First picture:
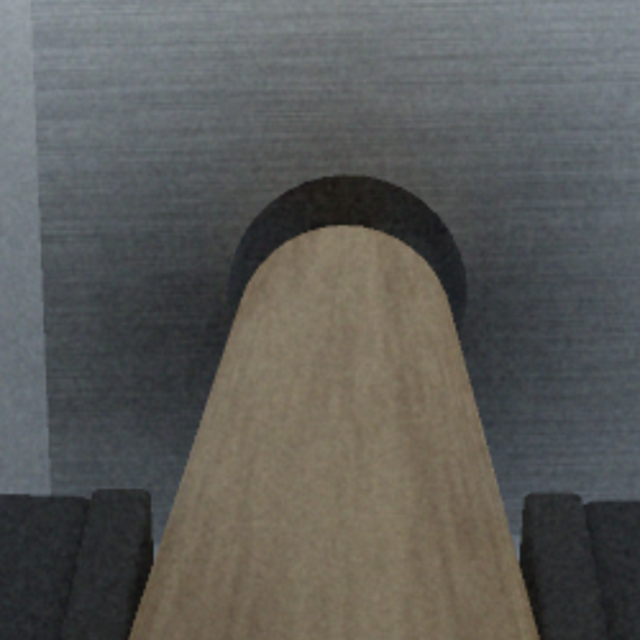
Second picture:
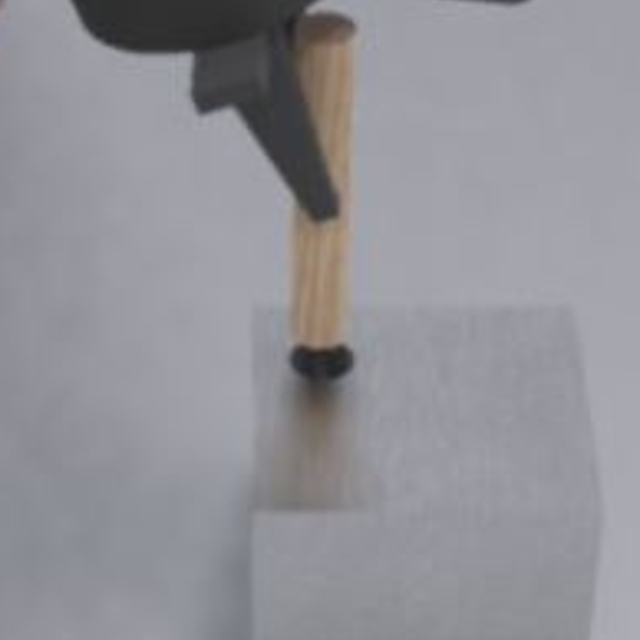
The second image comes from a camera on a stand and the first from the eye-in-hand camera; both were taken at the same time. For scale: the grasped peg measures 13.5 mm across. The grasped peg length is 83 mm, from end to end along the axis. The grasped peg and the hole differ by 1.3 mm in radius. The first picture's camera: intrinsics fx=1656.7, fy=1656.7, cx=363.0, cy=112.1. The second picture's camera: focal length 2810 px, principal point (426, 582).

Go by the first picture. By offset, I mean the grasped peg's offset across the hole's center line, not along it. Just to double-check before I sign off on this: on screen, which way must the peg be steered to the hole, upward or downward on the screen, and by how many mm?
Upward, 0.8 mm

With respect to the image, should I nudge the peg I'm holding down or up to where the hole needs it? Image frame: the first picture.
up

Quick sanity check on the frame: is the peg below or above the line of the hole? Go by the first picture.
Below
